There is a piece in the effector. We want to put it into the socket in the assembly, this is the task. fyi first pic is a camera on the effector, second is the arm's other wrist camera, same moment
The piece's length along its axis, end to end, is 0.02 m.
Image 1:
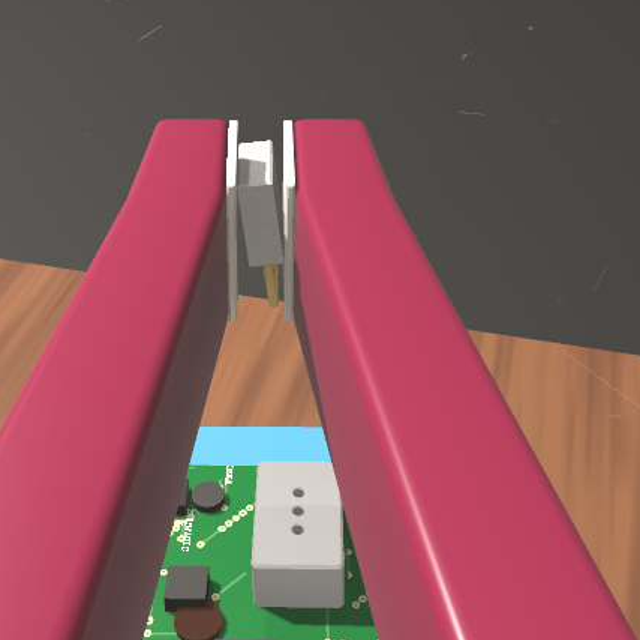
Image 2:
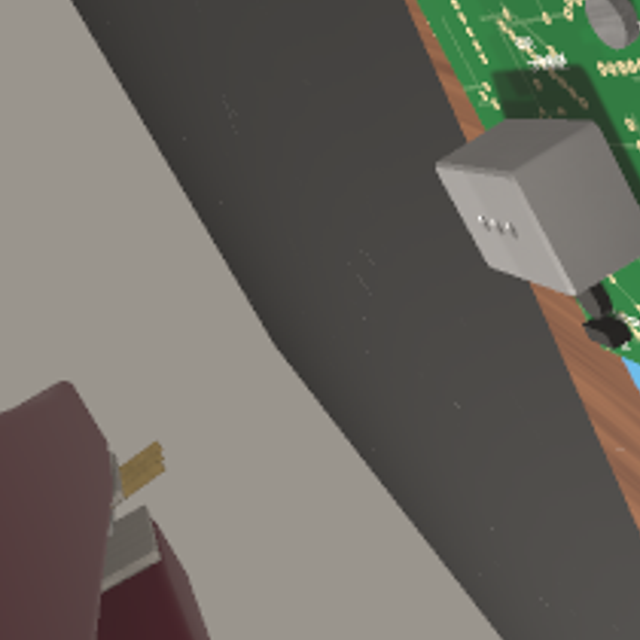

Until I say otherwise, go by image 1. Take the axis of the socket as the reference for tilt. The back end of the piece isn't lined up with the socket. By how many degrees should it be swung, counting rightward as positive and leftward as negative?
+5°

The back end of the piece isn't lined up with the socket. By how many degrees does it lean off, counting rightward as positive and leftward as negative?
-5°

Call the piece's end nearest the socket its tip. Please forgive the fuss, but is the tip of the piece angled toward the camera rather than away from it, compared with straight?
Yes

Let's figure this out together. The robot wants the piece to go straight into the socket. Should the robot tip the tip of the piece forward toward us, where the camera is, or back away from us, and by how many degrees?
Back away from us, 3 degrees.

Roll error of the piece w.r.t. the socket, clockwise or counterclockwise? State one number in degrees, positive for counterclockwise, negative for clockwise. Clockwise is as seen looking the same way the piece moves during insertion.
3

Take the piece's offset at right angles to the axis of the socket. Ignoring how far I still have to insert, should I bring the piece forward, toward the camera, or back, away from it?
I should bring it forward.

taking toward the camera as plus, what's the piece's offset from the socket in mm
-1.7 mm
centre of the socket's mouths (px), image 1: (298,510)
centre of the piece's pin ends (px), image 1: (273,289)
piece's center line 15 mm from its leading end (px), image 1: (259,194)
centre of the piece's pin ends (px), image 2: (160,454)
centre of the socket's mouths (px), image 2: (497,226)
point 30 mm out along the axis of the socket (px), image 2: (236,387)
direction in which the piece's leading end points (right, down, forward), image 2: [0.79, -0.59, -0.18]
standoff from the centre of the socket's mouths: 40.4 mm
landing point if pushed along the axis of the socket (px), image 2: (502,245)
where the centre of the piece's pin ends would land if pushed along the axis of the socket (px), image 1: (282,501)

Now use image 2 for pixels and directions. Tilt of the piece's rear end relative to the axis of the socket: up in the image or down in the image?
down
